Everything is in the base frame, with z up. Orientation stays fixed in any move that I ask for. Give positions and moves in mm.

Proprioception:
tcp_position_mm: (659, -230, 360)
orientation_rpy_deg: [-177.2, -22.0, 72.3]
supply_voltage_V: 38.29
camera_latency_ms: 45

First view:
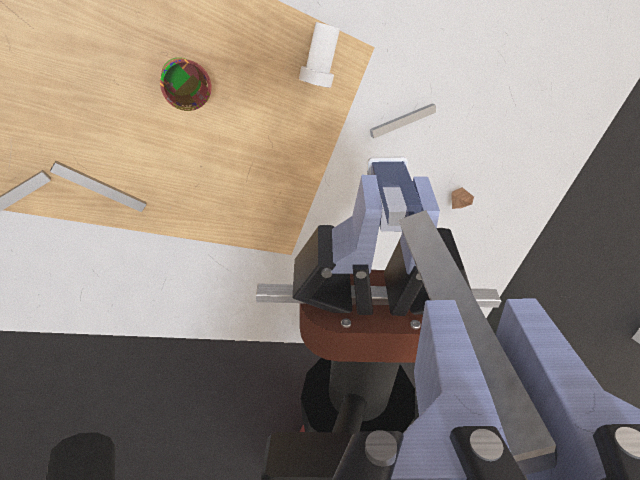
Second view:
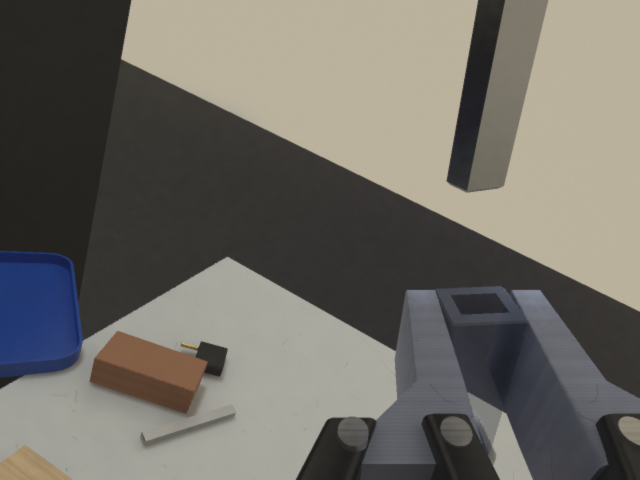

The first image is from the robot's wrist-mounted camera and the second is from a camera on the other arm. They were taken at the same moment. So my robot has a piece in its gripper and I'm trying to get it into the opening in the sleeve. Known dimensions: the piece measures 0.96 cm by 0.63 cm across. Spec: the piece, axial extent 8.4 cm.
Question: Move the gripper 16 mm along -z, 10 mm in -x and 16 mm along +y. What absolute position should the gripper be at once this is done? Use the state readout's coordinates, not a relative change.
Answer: (649, -214, 344)
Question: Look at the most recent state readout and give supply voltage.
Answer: 38.29 V
